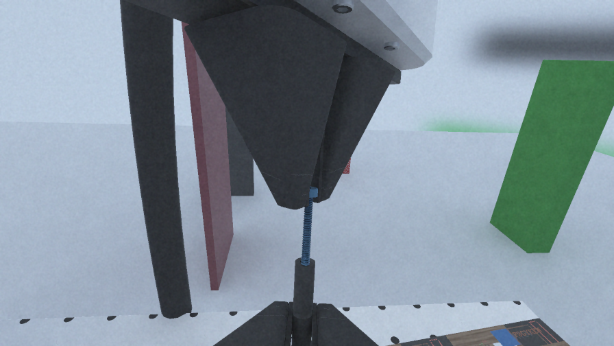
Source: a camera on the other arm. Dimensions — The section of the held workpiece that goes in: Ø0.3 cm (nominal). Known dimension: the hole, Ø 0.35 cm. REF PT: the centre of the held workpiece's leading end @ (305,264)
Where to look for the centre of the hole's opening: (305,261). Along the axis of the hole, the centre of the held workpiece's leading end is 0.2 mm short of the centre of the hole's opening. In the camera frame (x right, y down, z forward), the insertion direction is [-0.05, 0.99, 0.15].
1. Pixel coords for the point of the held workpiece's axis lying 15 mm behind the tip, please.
(307,221)

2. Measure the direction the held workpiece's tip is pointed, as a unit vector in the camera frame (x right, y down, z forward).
[-0.05, 0.99, 0.12]

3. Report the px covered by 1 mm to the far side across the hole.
1.3

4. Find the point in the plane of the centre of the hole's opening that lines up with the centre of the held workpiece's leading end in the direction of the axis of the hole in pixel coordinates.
(305,264)

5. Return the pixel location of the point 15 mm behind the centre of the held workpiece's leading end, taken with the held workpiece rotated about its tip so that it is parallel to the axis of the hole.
(307,222)

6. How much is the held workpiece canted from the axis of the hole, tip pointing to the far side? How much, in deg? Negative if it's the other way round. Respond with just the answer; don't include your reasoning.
-2

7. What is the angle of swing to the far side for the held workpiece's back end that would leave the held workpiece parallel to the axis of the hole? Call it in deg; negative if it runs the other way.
-2

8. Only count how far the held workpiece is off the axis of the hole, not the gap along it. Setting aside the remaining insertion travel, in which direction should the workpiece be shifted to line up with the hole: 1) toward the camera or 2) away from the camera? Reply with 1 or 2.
2

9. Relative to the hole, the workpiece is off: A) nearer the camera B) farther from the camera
A

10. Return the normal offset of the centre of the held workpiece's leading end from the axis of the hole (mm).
2.3
